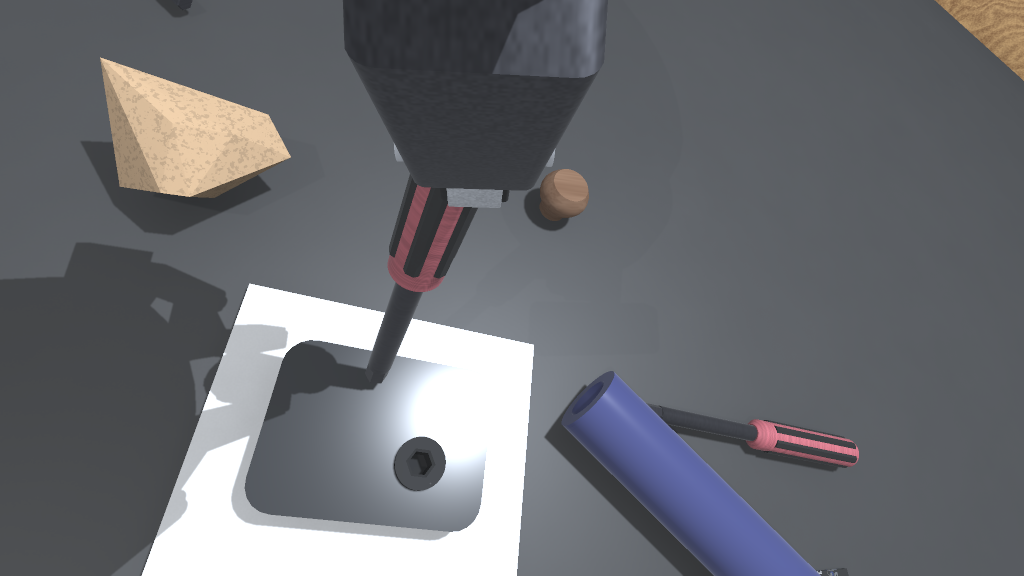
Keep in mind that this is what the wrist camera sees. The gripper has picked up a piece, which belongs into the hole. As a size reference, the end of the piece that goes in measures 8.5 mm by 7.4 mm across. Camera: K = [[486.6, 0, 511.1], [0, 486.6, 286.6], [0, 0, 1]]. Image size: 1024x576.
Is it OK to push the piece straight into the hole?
Not yet. Swing the piece's back end 10.6° toward the bottom of the picture, pivoting on its tip. Twist it 7.1° clockwise, as seen from its back end. Shift the piece 20.8 mm to the right and 31.5 mm toward the bottom of the picture. Then push it straight in.
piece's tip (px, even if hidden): (376, 374)
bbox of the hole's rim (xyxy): [409, 451, 432, 474]
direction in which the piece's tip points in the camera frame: [-0.37, 0.54, 0.76]

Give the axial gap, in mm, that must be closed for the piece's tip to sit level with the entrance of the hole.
Hard to tell when looking along the axis: roughly 0 to 14 mm. A look from the side would settle it.
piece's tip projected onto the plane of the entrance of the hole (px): (374, 377)
